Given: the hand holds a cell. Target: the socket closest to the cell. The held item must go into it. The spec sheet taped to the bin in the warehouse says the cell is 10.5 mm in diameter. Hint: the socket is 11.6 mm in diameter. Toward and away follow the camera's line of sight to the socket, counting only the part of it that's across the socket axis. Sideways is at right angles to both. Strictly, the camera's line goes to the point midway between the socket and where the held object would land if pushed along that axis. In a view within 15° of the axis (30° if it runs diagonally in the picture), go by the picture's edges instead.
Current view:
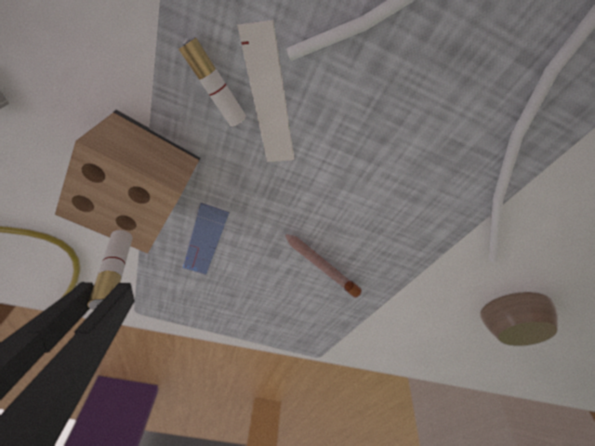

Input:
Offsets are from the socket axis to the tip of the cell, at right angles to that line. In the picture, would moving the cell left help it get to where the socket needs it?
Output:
Yes
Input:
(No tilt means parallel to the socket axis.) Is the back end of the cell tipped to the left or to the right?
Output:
right
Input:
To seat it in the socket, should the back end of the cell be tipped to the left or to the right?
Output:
left
